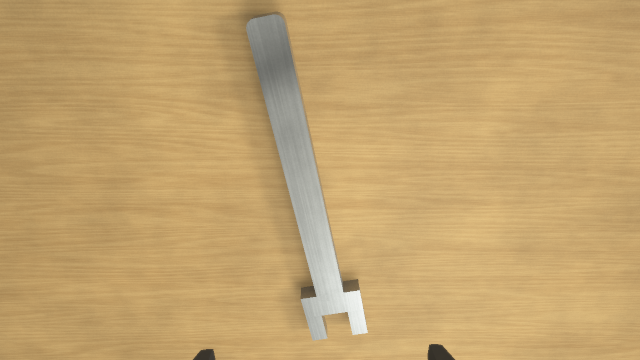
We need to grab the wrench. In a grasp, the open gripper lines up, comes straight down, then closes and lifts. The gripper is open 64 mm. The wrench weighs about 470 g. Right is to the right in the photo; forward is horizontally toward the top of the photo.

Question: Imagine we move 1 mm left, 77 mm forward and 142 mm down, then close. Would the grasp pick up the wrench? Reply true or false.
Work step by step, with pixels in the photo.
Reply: Open fingertips: [253, 15] and [378, 13]
Their height above the table: 3 mm
Way in: a finger hits the wrench at [251, 19].
Answer: false

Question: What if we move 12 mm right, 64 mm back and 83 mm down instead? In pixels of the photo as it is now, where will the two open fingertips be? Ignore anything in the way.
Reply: [282, 301] and [397, 299]

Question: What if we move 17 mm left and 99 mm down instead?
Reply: [223, 188] and [348, 185]

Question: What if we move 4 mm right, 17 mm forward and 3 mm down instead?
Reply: [224, 306] and [448, 301]

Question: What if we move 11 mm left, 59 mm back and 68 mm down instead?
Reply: [235, 316] and [358, 313]

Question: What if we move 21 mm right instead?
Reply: [283, 353] and [496, 349]

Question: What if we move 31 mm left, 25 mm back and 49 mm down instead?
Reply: [173, 295] and [321, 291]

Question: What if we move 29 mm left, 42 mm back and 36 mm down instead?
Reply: [177, 347] and [327, 343]

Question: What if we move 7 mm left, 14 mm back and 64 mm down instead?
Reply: [233, 252] and [374, 250]
